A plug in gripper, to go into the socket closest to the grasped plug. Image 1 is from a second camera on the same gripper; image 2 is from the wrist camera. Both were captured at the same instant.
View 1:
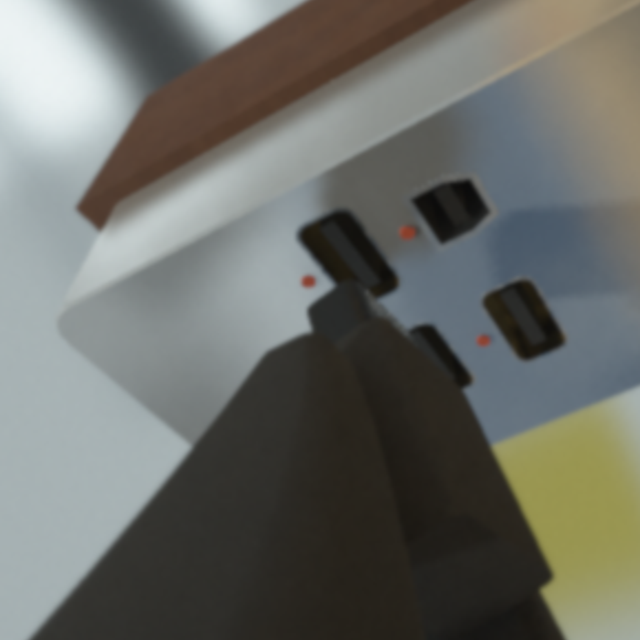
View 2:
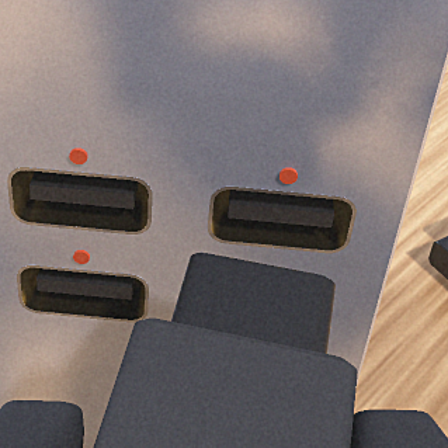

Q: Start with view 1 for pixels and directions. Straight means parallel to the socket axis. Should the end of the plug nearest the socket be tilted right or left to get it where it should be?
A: right
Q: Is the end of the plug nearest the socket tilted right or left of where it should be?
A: left
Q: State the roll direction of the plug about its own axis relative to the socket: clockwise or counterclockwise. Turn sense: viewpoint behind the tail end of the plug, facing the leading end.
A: Counterclockwise
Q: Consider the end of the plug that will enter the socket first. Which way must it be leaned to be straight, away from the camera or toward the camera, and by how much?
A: Away from the camera, 2°
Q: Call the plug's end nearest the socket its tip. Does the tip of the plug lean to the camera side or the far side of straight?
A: It leans to the camera side, by 2°.
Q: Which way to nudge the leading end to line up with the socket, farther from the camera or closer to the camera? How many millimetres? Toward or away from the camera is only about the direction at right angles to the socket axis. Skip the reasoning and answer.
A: 2.0 mm closer
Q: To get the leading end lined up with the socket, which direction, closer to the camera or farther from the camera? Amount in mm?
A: 2.0 mm closer
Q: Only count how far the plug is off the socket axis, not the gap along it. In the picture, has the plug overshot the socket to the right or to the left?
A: It has overshot to the right.
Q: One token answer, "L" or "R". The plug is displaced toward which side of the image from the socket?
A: R
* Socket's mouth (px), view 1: [350, 259]
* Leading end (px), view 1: [360, 323]
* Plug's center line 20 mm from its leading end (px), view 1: [414, 468]
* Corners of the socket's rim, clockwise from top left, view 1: [292, 232], [344, 205], [405, 285], [356, 309]
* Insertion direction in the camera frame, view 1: [-0.06, -0.51, 0.86]
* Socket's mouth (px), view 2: [280, 220]
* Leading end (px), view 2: [261, 282]
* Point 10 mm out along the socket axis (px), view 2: [282, 285]
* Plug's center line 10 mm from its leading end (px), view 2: [242, 371]
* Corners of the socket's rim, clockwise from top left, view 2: [215, 187], [355, 200], [343, 251], [210, 239]
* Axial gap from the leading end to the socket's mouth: 9.8 mm
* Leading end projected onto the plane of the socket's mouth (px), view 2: [261, 218]
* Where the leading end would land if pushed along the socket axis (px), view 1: [359, 271]
